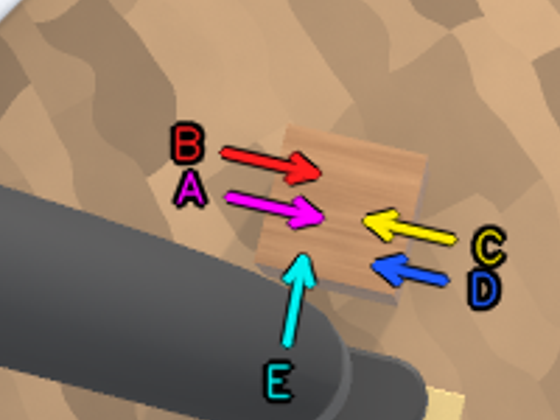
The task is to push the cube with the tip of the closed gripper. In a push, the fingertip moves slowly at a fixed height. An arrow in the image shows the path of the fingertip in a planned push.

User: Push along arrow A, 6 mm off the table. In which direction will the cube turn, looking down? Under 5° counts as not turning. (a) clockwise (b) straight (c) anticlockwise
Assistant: b
